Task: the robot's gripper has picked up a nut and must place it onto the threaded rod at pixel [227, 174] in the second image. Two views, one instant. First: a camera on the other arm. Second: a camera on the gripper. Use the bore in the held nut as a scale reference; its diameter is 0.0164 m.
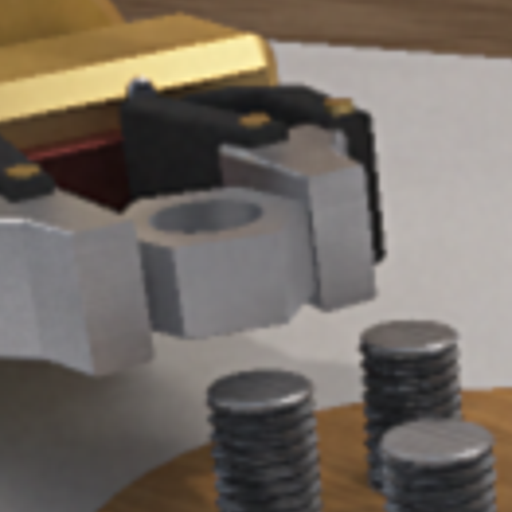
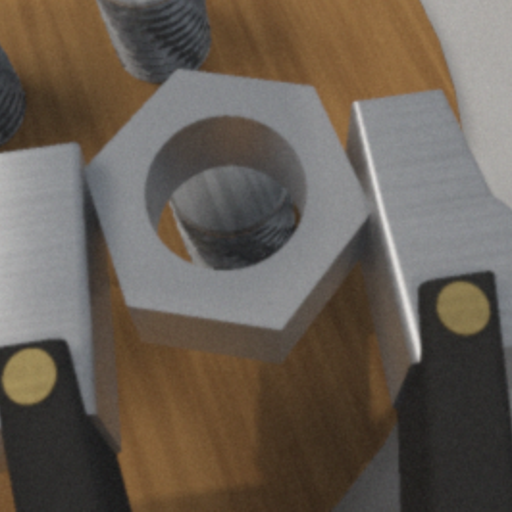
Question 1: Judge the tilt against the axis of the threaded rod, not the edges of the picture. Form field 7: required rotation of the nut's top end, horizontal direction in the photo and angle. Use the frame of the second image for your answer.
Left, 2.8°
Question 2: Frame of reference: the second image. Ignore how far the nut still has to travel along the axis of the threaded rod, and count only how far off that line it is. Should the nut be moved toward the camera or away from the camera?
away from the camera
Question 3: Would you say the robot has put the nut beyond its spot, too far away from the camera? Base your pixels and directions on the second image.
No
